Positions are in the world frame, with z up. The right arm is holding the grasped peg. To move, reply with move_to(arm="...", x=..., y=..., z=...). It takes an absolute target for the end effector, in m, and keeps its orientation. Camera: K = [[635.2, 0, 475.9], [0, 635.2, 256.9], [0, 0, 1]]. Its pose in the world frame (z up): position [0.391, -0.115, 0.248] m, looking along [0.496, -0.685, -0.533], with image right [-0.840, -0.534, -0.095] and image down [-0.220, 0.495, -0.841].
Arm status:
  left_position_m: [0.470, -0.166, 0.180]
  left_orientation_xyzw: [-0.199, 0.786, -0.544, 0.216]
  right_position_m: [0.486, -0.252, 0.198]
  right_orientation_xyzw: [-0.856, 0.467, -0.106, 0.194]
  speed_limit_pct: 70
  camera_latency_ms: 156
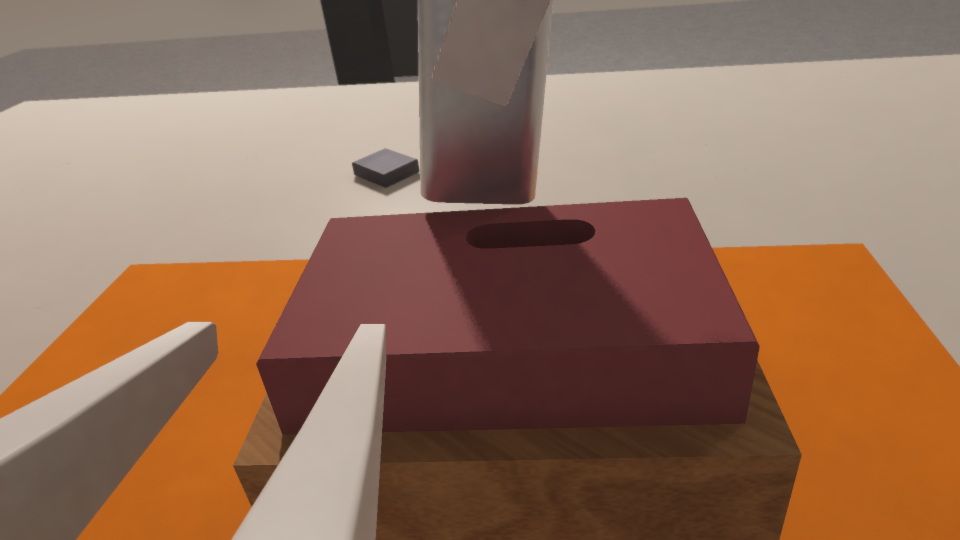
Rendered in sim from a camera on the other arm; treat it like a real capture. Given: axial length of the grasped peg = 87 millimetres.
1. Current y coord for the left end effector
-0.166
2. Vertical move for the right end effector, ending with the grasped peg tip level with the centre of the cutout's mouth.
move_to(arm="right", x=0.486, y=-0.252, z=0.196)
